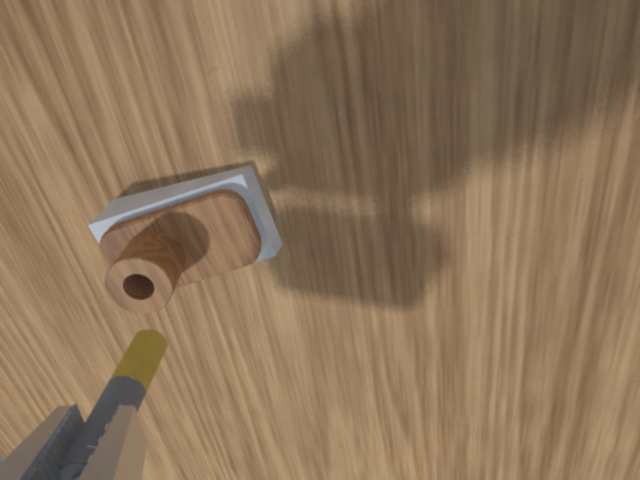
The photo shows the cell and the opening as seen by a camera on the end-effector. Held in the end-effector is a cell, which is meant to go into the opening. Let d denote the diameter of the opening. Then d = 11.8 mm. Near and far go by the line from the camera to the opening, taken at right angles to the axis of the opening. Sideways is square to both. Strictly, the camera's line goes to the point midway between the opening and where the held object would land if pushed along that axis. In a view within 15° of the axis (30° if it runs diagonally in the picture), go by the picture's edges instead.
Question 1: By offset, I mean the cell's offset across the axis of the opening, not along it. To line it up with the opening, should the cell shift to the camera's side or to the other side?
the other side
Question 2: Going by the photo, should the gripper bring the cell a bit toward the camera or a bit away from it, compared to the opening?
A bit away from the camera, 9.0 mm.
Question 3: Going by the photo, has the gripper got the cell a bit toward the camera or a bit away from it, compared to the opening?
A bit toward the camera, 9.0 mm.
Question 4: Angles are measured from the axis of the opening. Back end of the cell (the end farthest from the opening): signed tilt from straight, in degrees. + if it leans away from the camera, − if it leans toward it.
6°
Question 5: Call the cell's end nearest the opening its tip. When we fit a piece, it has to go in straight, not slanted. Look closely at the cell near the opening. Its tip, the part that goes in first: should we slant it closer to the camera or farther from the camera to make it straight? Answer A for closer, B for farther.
B
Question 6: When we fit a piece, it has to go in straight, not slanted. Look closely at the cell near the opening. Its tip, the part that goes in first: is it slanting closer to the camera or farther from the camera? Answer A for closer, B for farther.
A
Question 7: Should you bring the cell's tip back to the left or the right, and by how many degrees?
The left, 2°
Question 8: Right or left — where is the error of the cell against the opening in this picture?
Right
